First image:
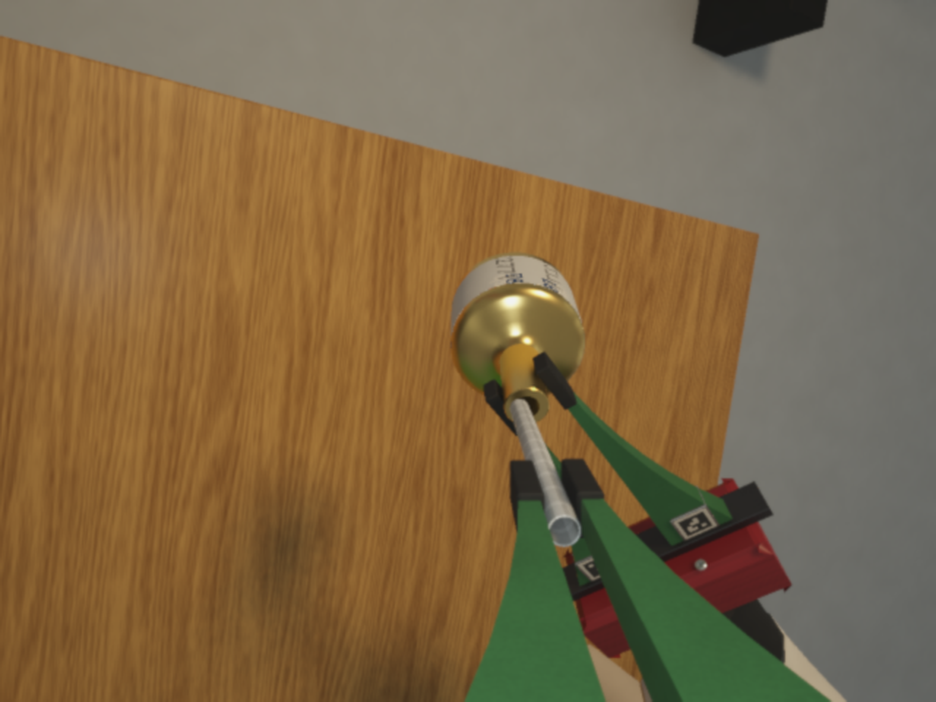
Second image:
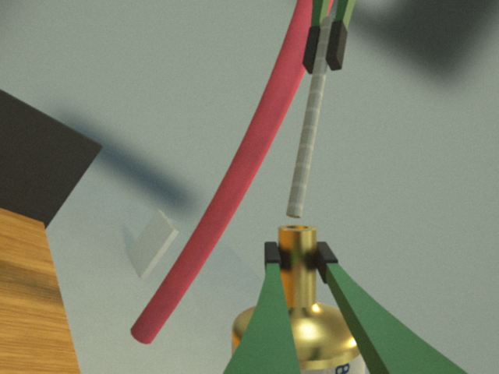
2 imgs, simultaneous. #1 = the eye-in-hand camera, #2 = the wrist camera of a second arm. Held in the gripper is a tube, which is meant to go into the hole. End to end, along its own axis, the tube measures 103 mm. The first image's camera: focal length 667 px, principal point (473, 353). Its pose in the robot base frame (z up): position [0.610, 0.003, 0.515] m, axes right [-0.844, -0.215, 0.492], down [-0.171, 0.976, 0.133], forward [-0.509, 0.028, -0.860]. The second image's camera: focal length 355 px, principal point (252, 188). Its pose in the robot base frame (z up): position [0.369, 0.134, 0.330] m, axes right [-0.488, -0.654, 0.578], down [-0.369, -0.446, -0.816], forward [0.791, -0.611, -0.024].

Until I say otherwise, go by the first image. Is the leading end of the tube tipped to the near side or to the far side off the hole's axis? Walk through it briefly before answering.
If it were straight, the tube would be seen about 36° from end-on
It's seen about 14° from end-on
Its back end leans 36 - 14 = 22° to the near side, so its leading end points to the far side
Answer: Far side
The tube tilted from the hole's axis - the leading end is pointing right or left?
Left
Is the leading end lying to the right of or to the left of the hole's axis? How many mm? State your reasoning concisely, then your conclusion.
Leading end at (519, 408), hole at (526, 407)
Gap along the axis ≈ 4.1 mm
Pushed straight in, it lands at (518, 401)
Its miss has a component of 7.7 px left
Scale that way ≈ 2.84 px/mm
Offset = 7.7 / 2.84 = 2.7 mm
Answer: Left, 2.7 mm
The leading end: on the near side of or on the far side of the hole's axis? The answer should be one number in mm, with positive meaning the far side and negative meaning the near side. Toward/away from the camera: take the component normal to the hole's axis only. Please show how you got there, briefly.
The first image: leading end at (519, 408), hole at (526, 407)
The second image: leading end at (293, 216), hole at (297, 227)
Let g be the gap along the axis, d the offset away from the first image's camera, and s the offset to the right in the first image
s ≈ -2.7 mm
In the first image it looks 0.0 mm out along the axis: 0.58 g + 0.81 d + 0.01 s = 0.0
In the second image it looks 4.6 mm out along the axis: 0.99 g - 0.14 d - 0.04 s = 4.6
Solving: g = 4.1 mm, d = -2.9 mm
Answer: -2.9
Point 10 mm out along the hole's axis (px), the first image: (529, 424)
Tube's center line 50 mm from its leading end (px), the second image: (312, 113)
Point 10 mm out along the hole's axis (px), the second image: (297, 203)
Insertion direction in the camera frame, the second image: [0.00, 1.00, 0.04]
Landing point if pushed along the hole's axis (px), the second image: (293, 225)
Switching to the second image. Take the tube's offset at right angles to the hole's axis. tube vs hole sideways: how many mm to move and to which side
1.7 mm, right
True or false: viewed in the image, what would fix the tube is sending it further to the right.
True
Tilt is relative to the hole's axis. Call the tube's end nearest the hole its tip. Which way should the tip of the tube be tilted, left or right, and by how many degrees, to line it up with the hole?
Right, 10 degrees
